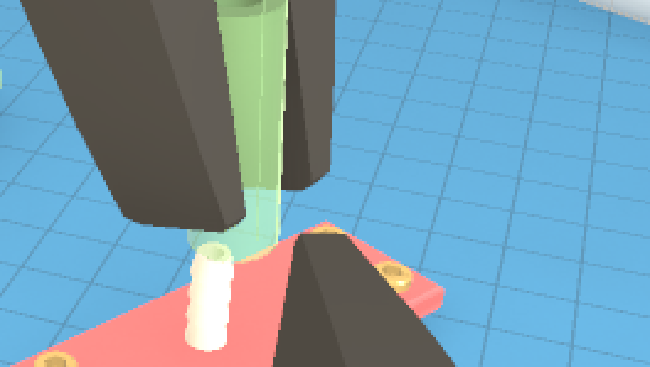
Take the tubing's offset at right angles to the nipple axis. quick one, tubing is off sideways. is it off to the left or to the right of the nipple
to the right

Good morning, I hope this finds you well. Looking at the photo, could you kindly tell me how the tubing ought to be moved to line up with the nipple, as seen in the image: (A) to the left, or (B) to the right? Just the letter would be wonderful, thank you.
A

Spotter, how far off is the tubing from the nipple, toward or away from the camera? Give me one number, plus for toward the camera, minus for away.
+1 mm

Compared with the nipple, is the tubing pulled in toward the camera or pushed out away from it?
Pulled in

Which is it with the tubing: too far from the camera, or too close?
Too close to the camera, 1 mm.

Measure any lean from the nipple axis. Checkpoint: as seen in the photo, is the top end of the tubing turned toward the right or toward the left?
left

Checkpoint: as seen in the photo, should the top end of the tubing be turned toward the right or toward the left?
right
